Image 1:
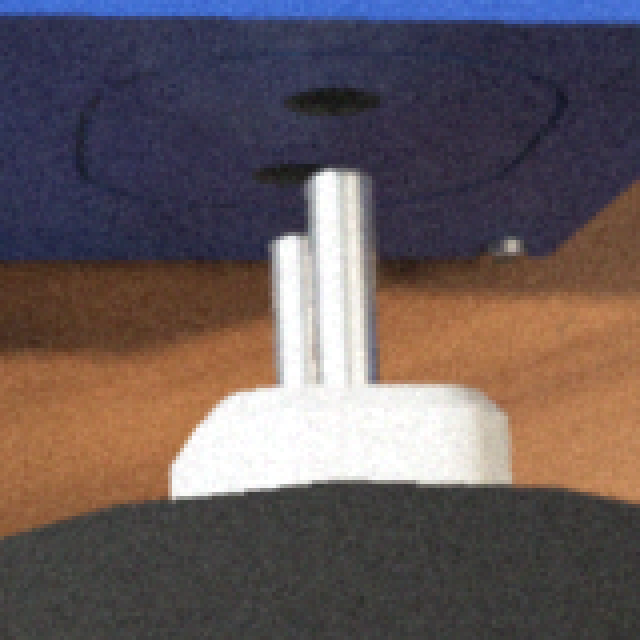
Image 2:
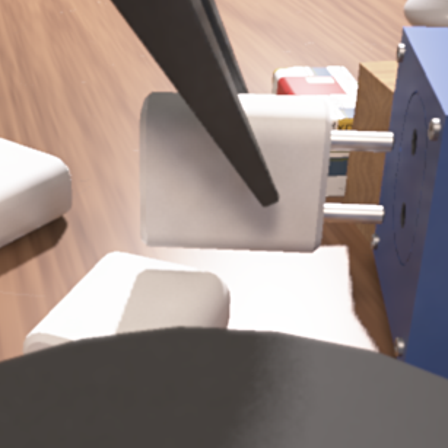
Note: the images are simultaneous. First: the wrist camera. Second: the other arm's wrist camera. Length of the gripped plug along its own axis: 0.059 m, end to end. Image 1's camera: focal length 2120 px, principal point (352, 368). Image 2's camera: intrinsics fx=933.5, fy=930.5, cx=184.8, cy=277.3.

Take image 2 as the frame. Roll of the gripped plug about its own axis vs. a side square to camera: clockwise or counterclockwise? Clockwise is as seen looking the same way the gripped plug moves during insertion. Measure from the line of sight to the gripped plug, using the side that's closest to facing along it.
clockwise

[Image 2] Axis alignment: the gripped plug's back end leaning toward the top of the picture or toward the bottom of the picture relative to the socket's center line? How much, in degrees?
0°

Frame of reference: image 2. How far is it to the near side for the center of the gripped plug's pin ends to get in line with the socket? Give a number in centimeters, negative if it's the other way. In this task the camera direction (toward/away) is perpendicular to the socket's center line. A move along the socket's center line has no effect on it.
0.0

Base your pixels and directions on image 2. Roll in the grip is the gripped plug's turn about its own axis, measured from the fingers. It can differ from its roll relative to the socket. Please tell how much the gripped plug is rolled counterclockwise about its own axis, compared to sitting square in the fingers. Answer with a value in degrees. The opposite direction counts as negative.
-9

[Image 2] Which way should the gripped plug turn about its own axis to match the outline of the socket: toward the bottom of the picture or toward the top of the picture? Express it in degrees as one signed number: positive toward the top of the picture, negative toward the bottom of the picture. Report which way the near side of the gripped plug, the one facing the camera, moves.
0
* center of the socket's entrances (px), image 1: (312, 140)
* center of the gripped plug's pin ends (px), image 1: (318, 208)
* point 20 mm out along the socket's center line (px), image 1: (323, 421)
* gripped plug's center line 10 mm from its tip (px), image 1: (323, 348)
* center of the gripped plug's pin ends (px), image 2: (388, 179)
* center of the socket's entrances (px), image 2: (408, 179)
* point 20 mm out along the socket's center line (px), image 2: (324, 176)
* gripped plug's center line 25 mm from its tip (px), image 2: (283, 175)
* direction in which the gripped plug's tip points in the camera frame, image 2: [1.00, 0.05, -0.05]
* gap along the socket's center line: 0.5 cm
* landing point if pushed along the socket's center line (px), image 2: (408, 180)
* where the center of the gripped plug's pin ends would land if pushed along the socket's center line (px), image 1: (315, 141)

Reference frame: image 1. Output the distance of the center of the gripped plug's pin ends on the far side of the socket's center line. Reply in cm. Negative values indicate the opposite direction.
0.0
